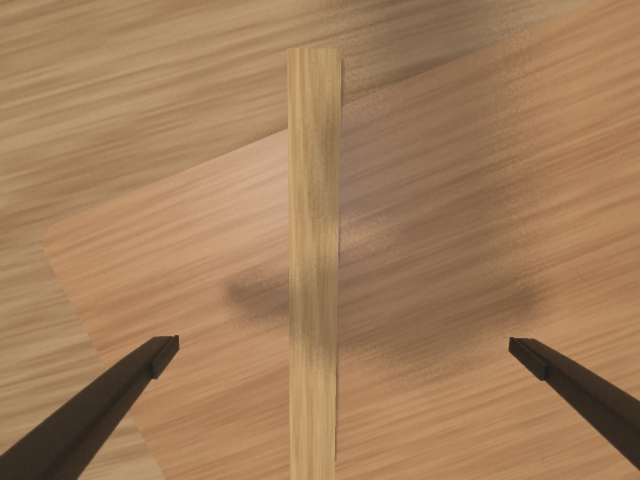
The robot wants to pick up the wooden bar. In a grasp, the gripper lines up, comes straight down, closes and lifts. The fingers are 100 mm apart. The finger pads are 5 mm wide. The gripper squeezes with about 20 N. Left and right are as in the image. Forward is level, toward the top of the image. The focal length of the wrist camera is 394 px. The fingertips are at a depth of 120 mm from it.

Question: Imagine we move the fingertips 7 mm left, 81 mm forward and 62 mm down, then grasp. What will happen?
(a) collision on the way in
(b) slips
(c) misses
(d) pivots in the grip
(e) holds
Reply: e

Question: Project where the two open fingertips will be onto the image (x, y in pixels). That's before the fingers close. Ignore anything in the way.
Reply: (199, 97) and (437, 101)

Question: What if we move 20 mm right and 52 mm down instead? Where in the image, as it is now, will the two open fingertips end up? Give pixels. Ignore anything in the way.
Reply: (266, 289) and (496, 291)
